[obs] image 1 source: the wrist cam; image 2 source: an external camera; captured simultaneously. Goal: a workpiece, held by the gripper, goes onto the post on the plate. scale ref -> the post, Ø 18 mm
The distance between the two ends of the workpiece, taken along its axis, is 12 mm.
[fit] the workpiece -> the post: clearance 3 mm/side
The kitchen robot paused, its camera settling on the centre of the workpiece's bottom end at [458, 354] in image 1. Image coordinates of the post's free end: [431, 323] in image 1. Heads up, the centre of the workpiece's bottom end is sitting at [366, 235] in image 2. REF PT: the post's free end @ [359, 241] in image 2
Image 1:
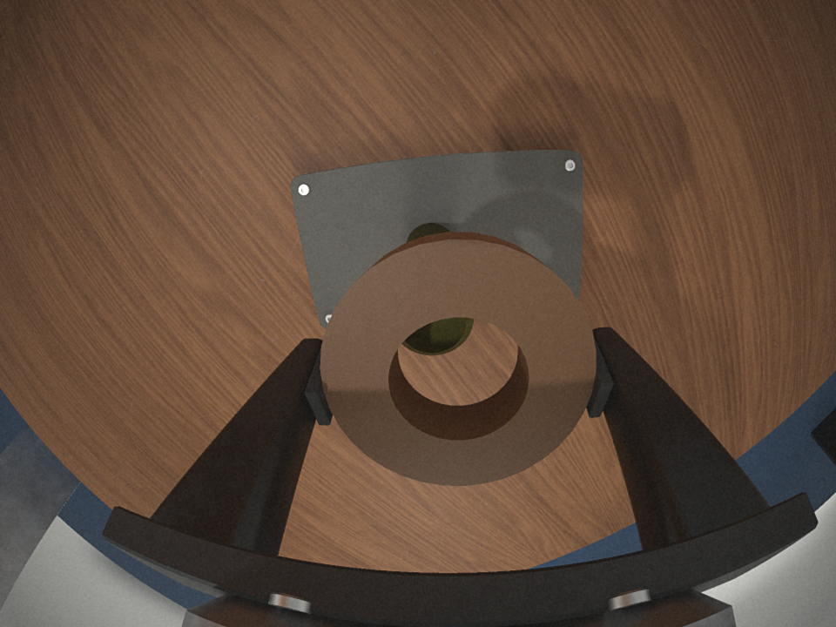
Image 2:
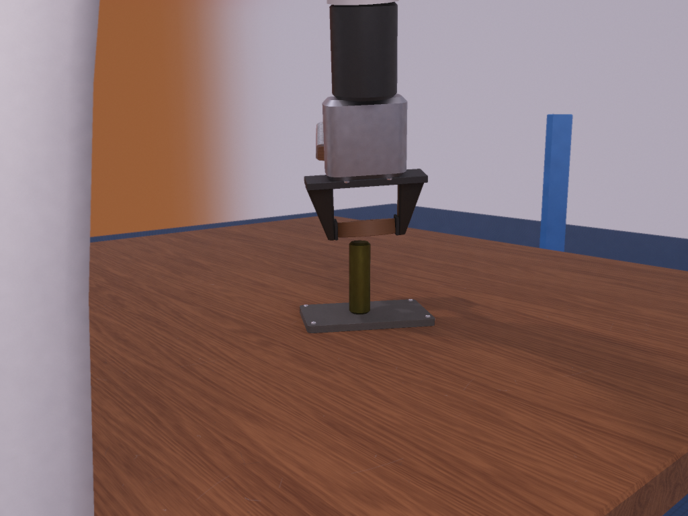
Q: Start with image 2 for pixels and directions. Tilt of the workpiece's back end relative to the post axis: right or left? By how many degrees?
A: Left, 4°
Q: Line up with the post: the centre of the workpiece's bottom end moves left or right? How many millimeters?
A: Left, 6 mm
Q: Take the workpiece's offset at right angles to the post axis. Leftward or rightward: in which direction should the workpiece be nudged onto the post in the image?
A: Leftward
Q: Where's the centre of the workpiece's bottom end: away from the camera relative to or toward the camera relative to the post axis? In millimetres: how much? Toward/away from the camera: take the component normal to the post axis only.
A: Toward, 3 mm
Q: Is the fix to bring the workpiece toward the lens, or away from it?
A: Away from the lens, 3 mm.
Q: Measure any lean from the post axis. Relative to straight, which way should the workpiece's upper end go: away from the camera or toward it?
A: Its upper end should go toward the camera.
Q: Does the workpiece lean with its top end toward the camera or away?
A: away
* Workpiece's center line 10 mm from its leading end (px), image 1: [458, 378]
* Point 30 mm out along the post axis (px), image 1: [432, 423]
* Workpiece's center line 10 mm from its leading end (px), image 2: [365, 222]
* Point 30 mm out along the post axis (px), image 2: [359, 205]
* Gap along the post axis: 6 mm
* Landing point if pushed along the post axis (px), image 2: [366, 242]
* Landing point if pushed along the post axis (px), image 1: [456, 339]
